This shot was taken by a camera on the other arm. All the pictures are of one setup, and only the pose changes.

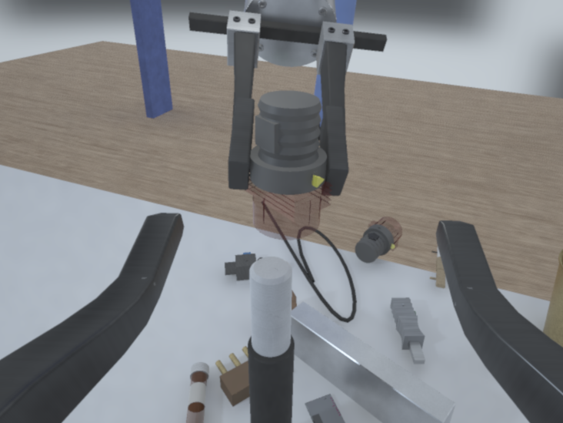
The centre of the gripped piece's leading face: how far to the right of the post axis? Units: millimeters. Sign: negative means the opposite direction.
+7.3
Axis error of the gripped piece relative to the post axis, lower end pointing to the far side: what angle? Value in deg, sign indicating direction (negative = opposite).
0
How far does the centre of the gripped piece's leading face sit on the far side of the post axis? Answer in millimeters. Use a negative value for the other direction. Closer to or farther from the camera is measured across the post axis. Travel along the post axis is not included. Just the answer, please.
+3.7
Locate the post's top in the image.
[270, 267]
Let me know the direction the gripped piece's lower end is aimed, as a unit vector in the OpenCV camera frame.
[-0.05, 0.88, 0.47]

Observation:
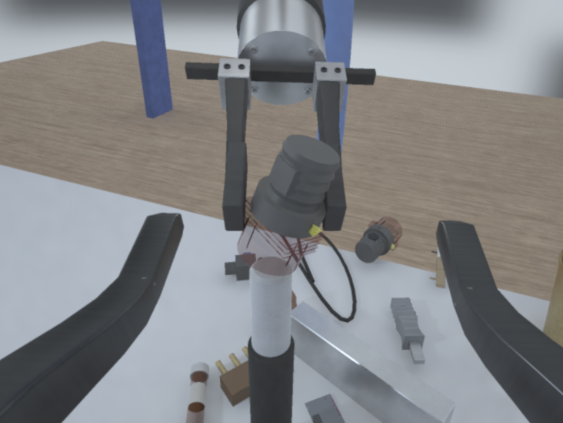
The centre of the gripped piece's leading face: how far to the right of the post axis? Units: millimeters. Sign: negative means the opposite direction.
-1.3
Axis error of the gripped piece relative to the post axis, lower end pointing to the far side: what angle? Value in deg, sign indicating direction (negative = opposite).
+2
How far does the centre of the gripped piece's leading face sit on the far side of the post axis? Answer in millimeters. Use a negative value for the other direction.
+1.6
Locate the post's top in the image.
[270, 267]
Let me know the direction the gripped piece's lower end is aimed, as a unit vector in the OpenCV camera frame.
[-0.37, 0.82, 0.44]

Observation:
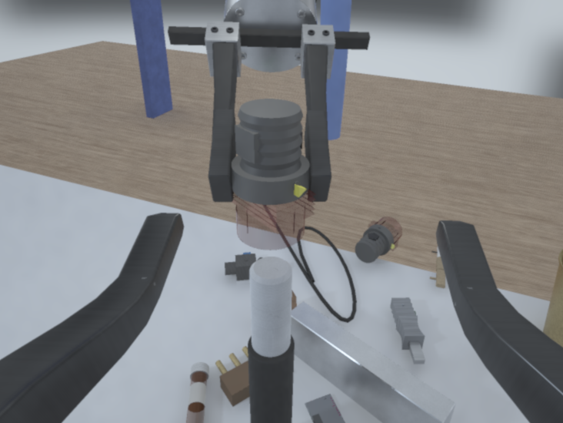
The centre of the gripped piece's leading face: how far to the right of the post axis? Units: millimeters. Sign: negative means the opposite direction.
0.0
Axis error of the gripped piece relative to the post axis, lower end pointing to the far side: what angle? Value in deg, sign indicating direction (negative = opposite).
0
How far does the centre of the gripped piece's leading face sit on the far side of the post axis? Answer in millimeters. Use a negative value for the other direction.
0.0
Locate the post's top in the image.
[270, 267]
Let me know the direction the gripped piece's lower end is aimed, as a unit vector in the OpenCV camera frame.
[-0.04, 0.88, 0.47]

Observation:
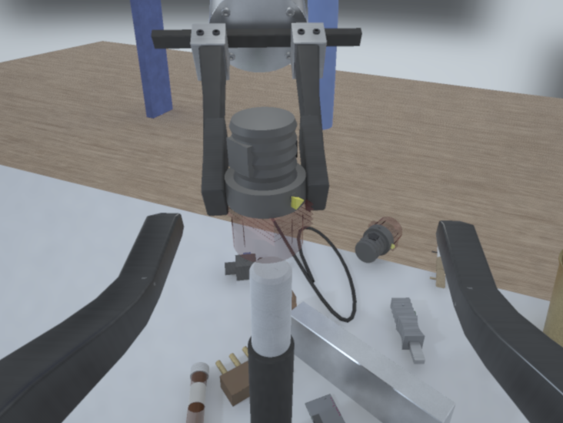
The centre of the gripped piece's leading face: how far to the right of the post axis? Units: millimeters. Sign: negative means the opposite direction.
-1.1
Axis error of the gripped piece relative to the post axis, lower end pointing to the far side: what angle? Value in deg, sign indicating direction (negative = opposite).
+2
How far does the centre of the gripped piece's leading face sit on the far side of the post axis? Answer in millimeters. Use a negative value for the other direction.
-7.2
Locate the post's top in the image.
[270, 267]
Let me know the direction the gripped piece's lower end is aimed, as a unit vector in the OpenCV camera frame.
[-0.01, 0.87, 0.50]

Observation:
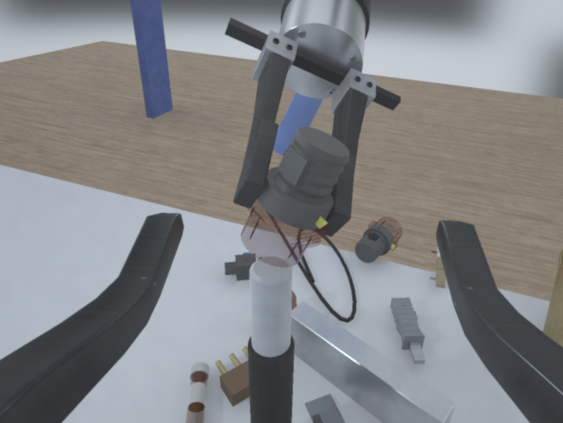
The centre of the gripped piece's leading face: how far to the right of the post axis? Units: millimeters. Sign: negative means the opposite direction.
+0.1
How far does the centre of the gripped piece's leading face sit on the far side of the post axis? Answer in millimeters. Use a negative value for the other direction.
+3.6
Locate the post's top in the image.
[270, 267]
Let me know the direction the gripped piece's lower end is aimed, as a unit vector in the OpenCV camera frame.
[-0.42, 0.81, 0.40]

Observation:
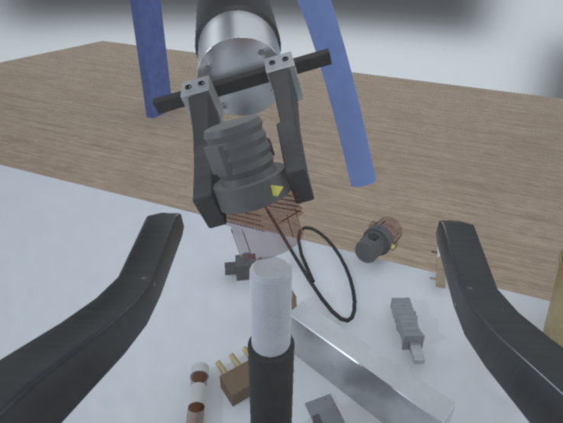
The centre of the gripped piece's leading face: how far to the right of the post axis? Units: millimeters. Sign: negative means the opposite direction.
+0.2
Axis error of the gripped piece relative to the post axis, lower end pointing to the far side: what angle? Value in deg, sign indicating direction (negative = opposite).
-11
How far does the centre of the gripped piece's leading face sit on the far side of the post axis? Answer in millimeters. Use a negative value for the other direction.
-0.2
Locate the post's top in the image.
[270, 267]
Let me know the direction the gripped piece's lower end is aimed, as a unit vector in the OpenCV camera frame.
[0.27, 0.92, 0.30]

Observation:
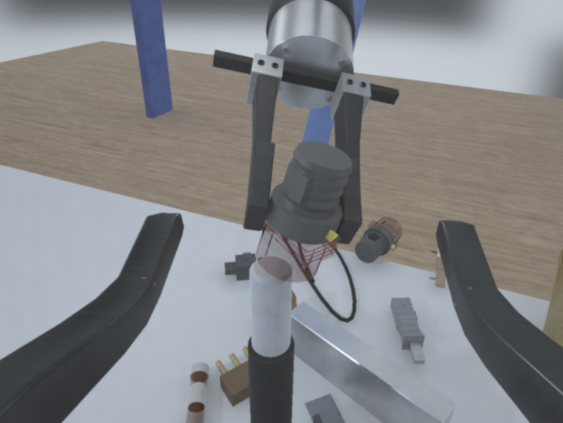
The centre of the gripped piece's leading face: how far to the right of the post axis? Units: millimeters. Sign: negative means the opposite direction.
+8.0
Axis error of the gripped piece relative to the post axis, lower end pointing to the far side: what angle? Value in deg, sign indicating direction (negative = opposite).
+2
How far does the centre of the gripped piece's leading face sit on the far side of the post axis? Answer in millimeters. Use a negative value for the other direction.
+0.6
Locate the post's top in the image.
[270, 267]
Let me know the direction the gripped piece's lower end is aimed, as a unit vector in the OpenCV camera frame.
[-0.29, 0.84, 0.47]

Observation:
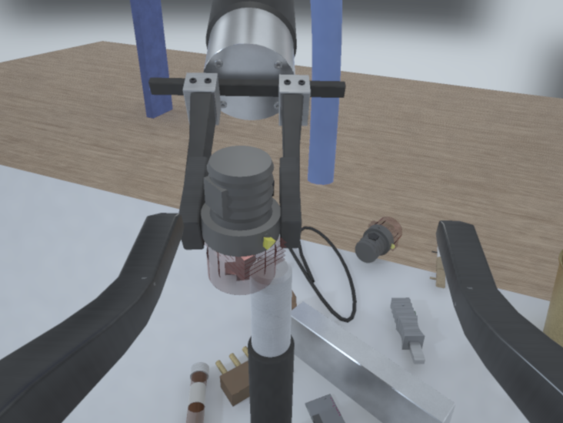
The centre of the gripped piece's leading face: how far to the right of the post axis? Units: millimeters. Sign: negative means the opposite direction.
-13.8
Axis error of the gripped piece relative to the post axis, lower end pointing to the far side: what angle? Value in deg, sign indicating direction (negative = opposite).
+5
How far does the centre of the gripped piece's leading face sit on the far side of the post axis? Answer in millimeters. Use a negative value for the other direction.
-6.8
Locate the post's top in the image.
[270, 267]
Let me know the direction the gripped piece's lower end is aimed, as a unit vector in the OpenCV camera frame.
[-0.07, 0.84, 0.54]
